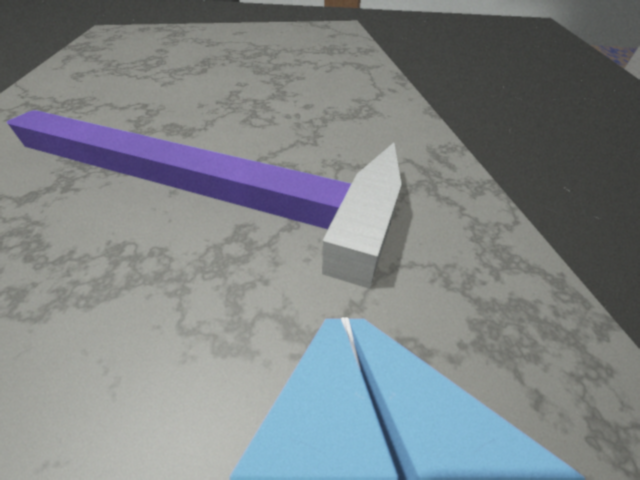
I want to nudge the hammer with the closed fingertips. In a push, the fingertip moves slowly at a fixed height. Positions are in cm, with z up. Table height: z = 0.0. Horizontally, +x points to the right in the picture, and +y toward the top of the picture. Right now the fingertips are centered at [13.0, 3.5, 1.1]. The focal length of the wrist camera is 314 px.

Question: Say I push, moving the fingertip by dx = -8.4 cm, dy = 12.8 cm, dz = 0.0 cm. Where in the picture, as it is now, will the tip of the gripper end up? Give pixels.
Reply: [202, 146]

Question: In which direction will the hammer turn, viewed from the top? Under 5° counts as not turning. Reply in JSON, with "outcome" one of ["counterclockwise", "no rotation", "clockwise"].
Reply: {"outcome": "clockwise"}

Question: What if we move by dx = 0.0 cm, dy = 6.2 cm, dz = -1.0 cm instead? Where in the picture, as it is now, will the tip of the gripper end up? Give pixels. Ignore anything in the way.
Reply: [336, 231]
